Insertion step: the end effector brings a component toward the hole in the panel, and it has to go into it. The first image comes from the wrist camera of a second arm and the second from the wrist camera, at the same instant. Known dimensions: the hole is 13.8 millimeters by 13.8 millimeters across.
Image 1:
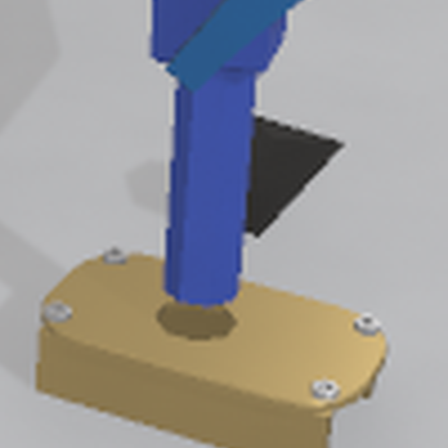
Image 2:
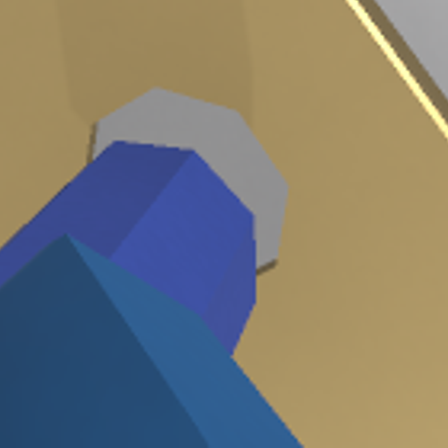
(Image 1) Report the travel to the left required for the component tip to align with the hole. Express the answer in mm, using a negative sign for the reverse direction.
0

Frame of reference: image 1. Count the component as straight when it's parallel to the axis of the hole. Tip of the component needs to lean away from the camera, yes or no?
Yes

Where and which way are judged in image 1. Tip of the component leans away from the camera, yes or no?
No

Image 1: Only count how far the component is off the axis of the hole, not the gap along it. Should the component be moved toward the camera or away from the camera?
away from the camera

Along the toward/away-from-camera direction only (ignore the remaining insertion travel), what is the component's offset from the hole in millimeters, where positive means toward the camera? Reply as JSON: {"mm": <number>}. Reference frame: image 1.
{"mm": 1}

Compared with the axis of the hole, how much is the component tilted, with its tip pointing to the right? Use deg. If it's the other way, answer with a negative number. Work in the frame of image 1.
1

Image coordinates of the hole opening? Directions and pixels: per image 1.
(196, 319)

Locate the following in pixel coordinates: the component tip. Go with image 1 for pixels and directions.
(201, 289)

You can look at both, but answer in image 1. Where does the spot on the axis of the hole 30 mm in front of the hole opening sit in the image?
(209, 167)

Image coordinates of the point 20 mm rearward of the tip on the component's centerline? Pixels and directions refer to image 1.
(209, 183)

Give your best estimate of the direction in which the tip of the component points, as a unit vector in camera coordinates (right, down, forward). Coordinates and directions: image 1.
[-0.05, 0.94, 0.34]

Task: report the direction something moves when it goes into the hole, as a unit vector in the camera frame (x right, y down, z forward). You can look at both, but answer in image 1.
[-0.06, 0.91, 0.41]

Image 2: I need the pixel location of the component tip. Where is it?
(155, 243)

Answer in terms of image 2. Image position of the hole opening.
(180, 193)

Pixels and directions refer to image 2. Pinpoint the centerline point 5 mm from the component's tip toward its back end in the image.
(138, 267)

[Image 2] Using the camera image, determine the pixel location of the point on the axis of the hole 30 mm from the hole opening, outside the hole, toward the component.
(43, 397)

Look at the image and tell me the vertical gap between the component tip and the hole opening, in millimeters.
7

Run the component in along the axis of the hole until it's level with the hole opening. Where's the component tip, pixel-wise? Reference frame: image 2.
(179, 207)

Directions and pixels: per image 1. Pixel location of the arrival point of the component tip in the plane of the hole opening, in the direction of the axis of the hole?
(198, 322)
